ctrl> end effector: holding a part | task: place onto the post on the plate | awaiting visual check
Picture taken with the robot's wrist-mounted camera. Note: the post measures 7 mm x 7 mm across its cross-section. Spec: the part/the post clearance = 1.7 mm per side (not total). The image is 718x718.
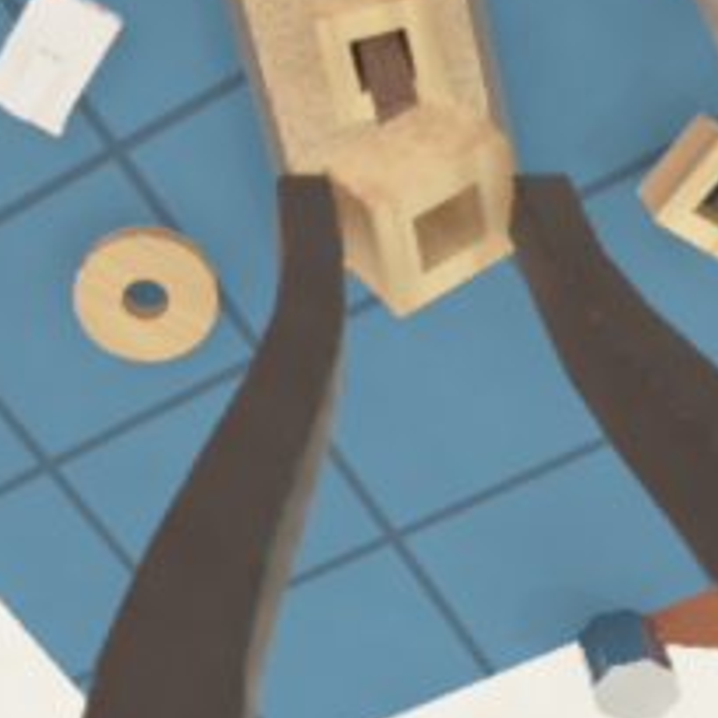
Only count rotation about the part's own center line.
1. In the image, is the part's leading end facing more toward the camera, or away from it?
Away

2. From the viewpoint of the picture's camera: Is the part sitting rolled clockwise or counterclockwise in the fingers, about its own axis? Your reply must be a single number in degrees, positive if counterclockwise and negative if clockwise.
16
